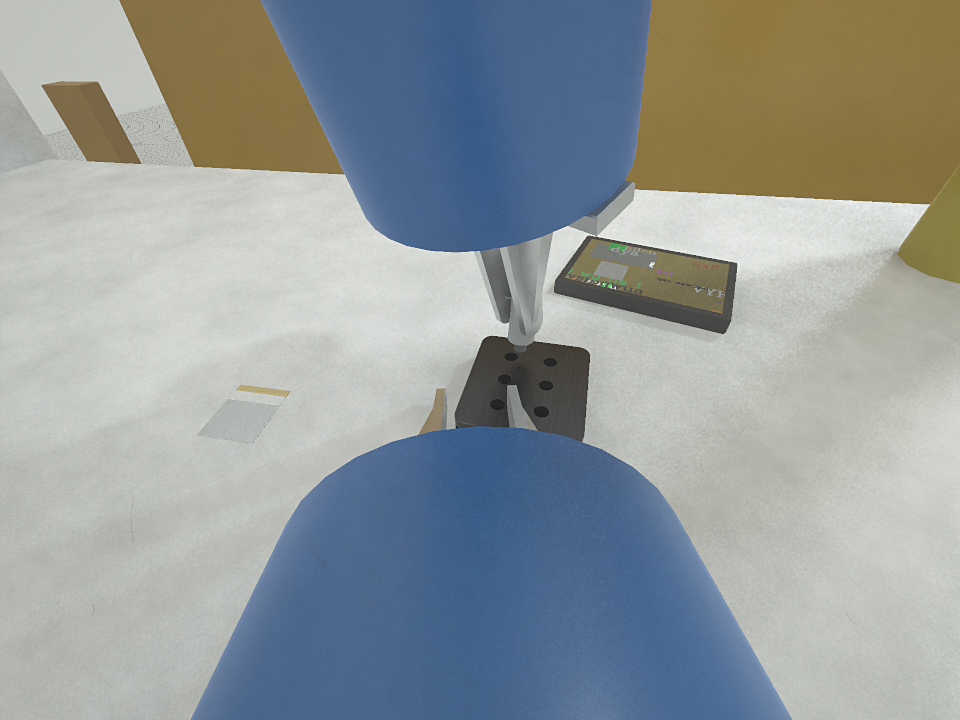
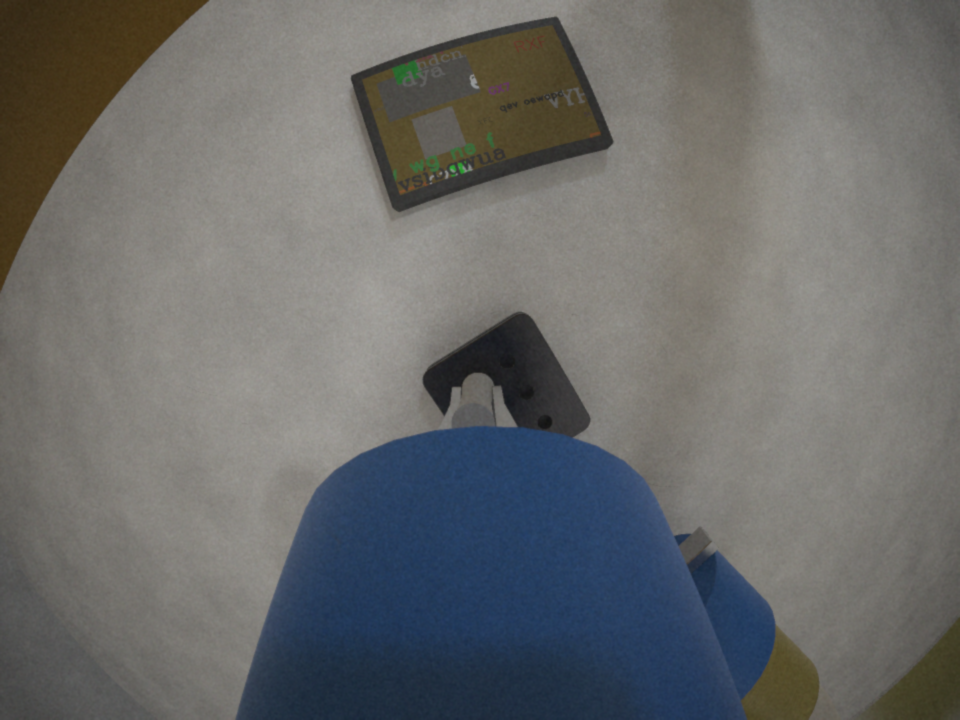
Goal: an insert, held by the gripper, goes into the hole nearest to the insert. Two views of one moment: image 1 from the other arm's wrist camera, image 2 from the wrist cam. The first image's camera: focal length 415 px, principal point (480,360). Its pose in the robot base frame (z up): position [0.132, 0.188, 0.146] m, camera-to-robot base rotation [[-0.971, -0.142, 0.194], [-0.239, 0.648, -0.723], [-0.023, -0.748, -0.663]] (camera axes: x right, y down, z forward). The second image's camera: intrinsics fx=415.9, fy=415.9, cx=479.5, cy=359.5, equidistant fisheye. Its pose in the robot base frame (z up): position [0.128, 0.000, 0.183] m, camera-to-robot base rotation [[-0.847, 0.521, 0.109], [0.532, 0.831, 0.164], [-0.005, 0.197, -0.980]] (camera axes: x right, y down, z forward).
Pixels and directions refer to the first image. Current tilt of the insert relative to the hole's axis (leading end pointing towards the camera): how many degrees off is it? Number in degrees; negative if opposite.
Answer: 2
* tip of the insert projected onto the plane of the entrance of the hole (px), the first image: (519,358)
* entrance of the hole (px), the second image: (468,384)
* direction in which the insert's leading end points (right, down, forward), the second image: [0.03, -0.16, 0.99]
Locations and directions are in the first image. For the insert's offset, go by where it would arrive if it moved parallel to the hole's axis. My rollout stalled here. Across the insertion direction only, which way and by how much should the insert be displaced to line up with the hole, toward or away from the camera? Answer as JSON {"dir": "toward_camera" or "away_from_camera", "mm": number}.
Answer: {"dir": "away_from_camera", "mm": 1.6}
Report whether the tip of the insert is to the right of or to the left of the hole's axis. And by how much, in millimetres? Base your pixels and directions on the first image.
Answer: right, 4.3 mm
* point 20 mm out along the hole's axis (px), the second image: (467,397)
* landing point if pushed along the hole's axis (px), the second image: (478,380)
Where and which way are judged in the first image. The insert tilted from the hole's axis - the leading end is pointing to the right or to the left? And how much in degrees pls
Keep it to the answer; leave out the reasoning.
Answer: 0°
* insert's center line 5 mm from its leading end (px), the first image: (520,340)
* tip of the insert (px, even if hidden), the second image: (478,384)
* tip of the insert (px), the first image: (520,349)
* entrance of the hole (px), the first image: (511,356)
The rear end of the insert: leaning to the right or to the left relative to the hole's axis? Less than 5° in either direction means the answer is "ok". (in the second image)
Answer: ok
